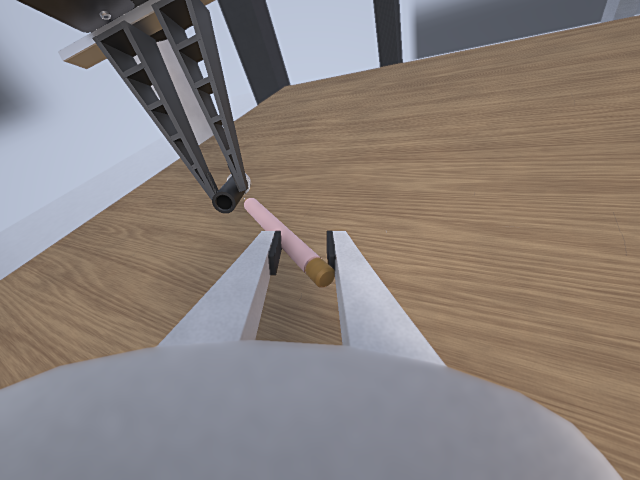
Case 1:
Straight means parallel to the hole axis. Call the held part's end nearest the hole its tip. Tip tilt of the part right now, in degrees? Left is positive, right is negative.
+30.1°
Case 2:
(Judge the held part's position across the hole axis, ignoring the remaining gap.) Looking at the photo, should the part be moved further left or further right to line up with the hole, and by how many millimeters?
Further left, 14 mm
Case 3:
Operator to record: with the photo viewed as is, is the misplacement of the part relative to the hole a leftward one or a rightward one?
Rightward
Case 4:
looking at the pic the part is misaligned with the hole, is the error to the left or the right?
to the right
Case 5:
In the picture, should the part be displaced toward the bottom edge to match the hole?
Yes
